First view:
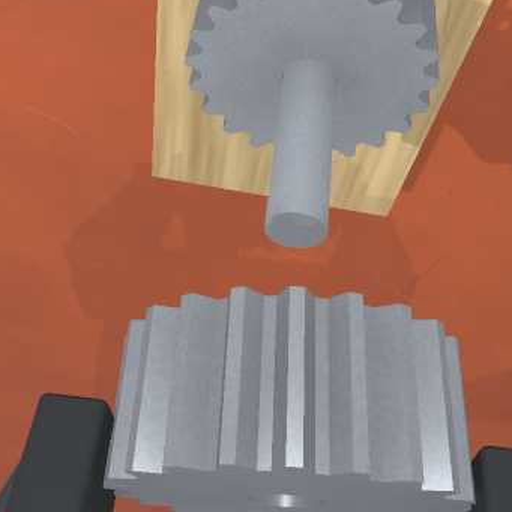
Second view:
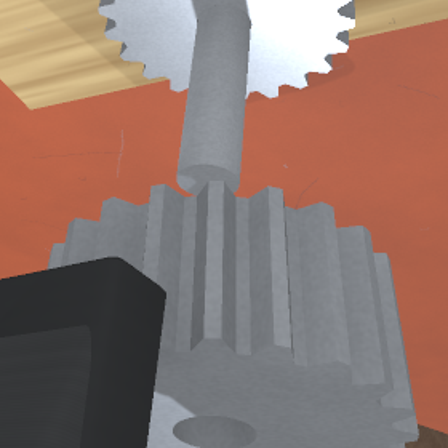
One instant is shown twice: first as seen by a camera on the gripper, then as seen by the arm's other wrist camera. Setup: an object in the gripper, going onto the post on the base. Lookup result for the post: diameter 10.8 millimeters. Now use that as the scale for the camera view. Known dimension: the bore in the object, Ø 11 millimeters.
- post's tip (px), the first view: [295, 230]
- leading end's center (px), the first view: [289, 351]
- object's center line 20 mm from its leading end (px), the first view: [286, 491]
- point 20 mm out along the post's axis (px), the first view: [285, 340]
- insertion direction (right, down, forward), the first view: [0.13, -0.76, 0.64]
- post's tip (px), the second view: [207, 181]
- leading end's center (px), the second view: [217, 286]
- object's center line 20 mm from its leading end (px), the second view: [214, 423]
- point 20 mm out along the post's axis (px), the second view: [196, 293]
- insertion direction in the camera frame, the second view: [0.13, -0.76, 0.64]
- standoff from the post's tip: 19.7 mm
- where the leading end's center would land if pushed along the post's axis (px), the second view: [227, 174]
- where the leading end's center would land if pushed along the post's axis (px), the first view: [298, 244]
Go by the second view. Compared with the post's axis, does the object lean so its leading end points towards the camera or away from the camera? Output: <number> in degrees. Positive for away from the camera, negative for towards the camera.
6.7
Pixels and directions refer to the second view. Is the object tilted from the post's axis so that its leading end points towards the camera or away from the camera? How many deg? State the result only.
away, 6.7°
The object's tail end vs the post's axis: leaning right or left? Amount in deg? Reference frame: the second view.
right, 3.3°
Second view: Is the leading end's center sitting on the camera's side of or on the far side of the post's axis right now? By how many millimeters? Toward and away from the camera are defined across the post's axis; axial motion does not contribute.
camera's side, 2.9 mm
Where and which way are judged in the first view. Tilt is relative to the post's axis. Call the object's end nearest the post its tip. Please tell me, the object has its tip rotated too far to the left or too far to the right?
Too far to the left.
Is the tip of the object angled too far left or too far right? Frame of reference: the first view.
Too far left
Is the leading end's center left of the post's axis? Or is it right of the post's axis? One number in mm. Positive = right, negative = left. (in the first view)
0.6
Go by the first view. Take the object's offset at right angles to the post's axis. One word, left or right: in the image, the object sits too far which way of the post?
right
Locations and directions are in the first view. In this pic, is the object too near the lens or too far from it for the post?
Too far
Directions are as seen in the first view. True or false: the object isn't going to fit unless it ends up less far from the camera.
True
